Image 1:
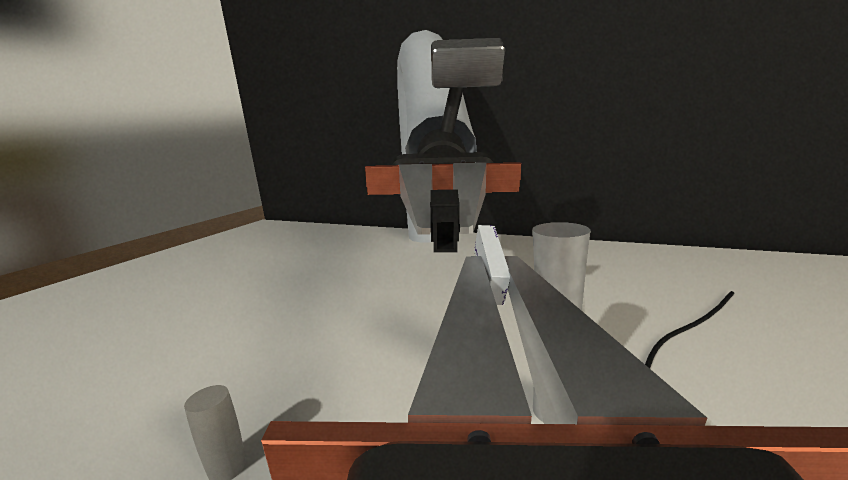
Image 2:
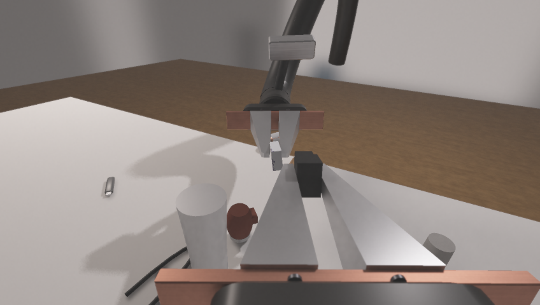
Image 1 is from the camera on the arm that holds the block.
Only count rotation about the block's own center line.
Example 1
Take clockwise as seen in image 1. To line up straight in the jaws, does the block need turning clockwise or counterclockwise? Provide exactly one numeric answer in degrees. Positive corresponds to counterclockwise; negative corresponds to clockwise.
6

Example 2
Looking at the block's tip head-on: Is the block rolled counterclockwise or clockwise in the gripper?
Counterclockwise
